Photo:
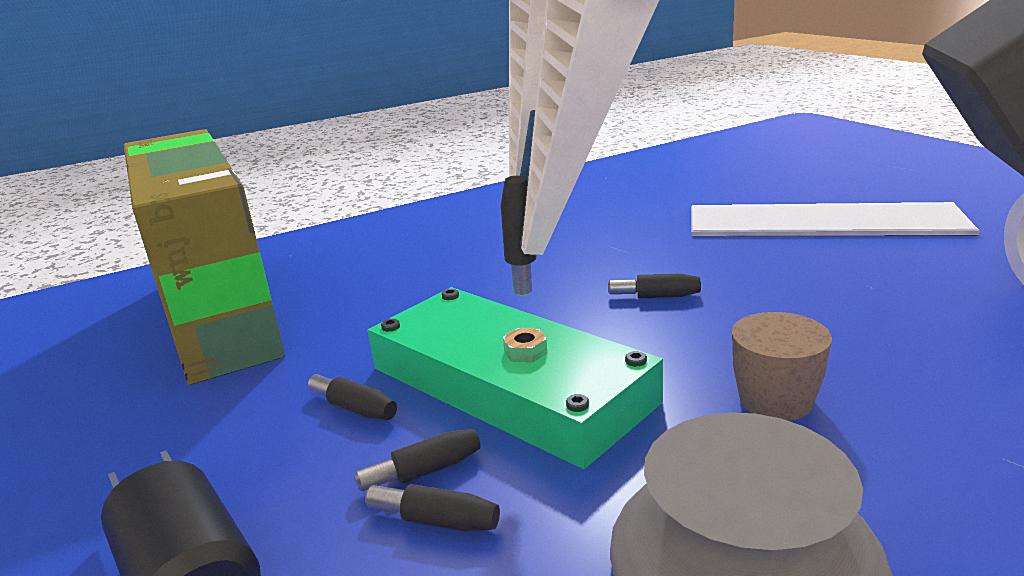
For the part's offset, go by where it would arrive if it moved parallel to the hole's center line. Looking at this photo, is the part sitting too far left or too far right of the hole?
It's sitting too far right.

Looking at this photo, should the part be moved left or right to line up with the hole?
It should be moved left.

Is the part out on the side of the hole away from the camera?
No

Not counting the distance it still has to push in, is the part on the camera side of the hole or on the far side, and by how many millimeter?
On the camera side, 4.5 mm.

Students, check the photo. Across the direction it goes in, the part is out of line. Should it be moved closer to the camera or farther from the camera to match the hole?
Farther

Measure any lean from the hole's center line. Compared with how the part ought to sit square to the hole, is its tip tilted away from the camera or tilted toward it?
Away from the camera
